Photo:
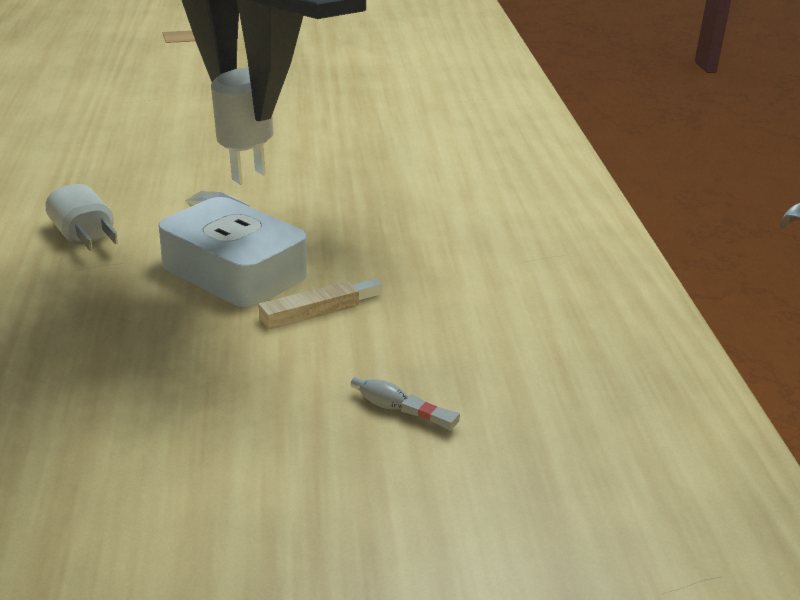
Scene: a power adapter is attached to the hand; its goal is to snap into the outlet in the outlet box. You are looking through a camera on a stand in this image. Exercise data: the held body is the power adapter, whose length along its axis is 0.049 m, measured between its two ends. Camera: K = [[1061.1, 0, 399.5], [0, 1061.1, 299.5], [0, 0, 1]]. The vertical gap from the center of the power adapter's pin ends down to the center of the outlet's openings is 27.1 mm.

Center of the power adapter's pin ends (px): (248, 177)
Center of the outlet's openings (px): (232, 227)
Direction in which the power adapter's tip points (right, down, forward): [-0.01, 0.81, 0.58]
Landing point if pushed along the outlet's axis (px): (251, 230)
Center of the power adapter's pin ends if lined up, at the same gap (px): (229, 174)
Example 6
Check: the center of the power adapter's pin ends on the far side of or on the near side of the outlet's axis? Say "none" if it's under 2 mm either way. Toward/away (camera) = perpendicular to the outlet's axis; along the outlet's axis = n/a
Near side
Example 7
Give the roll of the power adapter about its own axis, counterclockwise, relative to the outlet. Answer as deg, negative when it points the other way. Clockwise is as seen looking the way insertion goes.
-9
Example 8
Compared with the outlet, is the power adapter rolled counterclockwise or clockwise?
Clockwise
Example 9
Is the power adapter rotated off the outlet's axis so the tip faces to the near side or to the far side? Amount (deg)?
Far side, 4°
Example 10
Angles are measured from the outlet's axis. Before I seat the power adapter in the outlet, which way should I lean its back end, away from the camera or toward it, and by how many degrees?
Away from the camera, by 4 degrees.
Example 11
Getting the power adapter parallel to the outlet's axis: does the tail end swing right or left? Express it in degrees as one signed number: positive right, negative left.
3
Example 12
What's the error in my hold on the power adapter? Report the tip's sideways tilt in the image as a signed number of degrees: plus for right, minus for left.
3°
